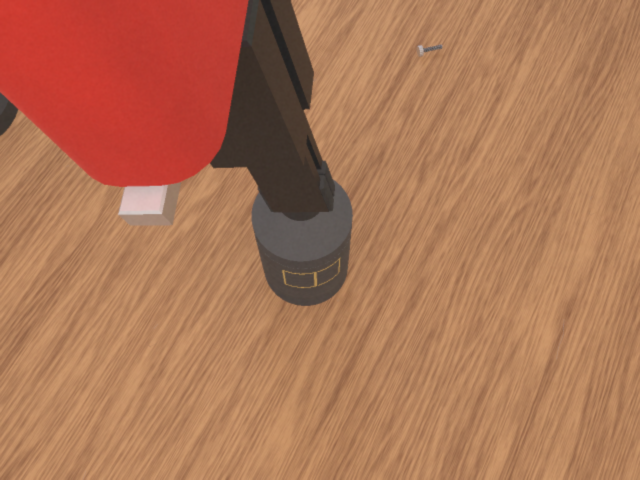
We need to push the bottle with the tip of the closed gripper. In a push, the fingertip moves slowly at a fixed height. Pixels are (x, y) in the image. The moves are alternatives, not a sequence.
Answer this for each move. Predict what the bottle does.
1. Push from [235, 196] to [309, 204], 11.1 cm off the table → It starts to tip over.
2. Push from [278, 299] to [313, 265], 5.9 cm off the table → It slides along, and stays upright.
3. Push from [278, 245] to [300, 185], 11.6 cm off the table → It starts to tip over.
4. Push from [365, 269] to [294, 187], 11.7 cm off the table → It starts to tip over.
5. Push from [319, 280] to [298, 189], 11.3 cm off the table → It starts to tip over.
